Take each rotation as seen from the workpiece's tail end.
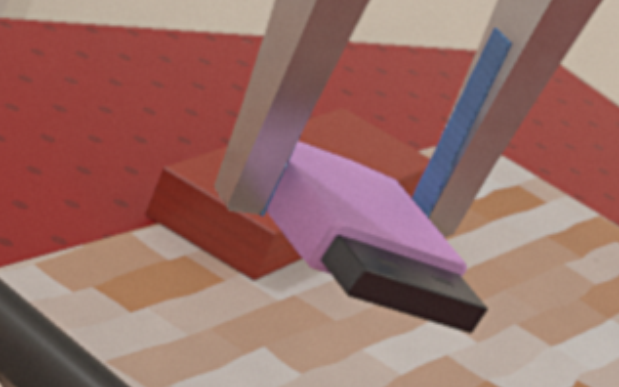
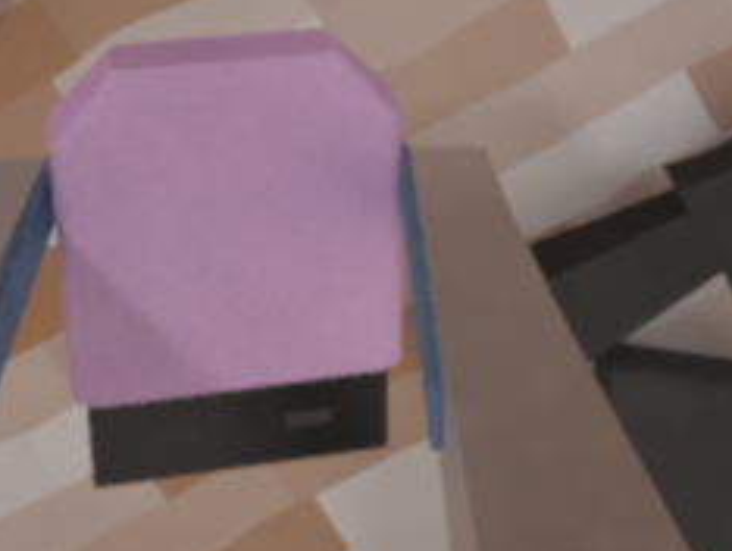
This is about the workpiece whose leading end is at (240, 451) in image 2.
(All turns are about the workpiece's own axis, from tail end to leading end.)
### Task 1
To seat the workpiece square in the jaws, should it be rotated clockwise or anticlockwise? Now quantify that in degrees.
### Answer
Clockwise, 10 deg
